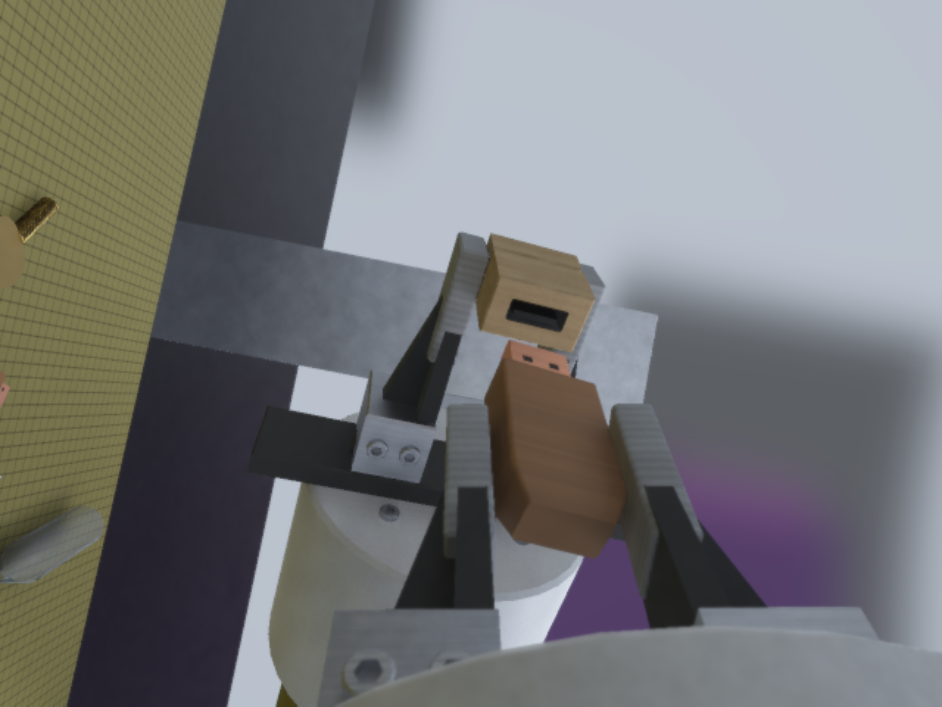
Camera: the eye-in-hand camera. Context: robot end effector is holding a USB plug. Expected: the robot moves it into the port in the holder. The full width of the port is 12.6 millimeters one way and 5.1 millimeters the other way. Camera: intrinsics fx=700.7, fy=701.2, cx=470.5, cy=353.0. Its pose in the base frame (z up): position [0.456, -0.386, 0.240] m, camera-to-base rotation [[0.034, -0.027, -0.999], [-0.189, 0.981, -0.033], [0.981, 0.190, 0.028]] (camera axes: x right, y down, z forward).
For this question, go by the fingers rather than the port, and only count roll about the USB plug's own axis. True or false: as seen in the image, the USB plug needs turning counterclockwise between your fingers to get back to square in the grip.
True
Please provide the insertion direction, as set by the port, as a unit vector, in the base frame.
[-0.83, -0.54, -0.13]
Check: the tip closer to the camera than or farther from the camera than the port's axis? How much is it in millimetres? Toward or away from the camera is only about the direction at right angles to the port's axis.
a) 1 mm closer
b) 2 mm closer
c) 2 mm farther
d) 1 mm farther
c
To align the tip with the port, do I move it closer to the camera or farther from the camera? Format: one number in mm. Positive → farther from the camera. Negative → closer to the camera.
-2
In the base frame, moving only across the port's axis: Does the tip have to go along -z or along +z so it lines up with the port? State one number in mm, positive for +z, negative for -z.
2
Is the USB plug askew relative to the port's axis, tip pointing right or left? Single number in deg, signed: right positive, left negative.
2
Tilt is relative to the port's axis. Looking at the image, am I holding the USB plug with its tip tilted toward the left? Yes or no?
No
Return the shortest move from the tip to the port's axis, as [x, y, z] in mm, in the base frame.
[1.4, -2.6, 1.6]
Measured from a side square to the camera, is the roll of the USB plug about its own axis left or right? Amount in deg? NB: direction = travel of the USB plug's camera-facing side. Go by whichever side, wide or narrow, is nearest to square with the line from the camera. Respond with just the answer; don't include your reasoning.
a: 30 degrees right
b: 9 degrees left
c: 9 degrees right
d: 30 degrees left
a
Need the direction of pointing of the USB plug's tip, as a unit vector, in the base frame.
[-0.84, -0.53, -0.09]
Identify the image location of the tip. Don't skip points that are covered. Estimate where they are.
[533, 356]
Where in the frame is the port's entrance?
[537, 315]
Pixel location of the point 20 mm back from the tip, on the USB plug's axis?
[544, 417]
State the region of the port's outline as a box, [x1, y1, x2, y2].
[504, 298, 569, 332]
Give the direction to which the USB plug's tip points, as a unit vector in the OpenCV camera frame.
[-0.01, -0.52, 0.85]
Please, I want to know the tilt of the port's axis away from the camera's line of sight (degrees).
30
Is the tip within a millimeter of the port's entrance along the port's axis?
no
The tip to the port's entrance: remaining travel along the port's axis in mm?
11 mm
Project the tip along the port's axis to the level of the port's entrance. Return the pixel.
[526, 327]
